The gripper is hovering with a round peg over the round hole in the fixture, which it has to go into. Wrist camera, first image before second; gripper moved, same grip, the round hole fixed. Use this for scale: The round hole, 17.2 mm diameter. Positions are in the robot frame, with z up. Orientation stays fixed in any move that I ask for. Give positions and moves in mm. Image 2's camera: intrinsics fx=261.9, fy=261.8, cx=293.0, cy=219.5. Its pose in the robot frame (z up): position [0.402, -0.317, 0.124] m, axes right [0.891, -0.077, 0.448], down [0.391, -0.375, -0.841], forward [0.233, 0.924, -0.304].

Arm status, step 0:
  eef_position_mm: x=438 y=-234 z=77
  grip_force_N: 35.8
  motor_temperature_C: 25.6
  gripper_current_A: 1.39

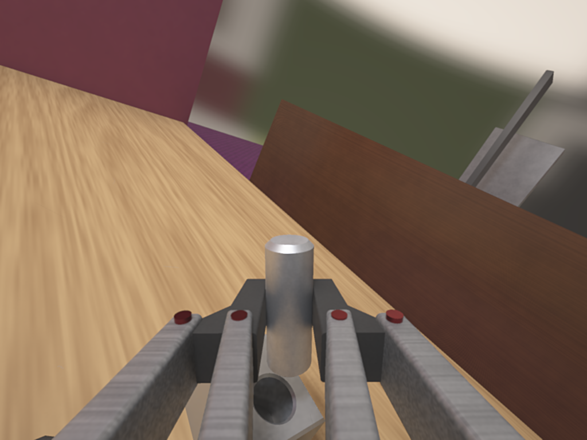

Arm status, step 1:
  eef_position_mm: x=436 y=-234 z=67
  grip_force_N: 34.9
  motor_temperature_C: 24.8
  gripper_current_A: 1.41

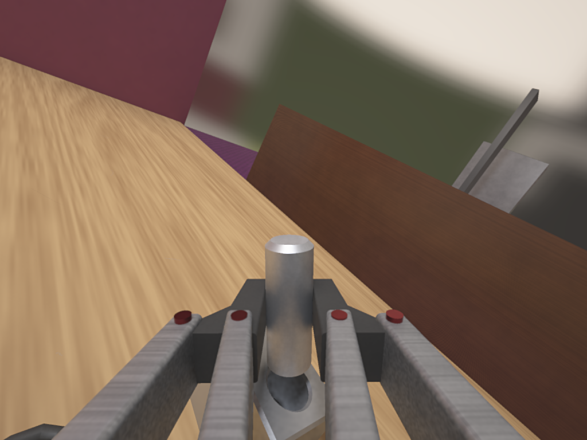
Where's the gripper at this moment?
x=436 y=-234 z=67
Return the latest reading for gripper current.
1.41 A
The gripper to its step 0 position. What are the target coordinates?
x=438 y=-234 z=77
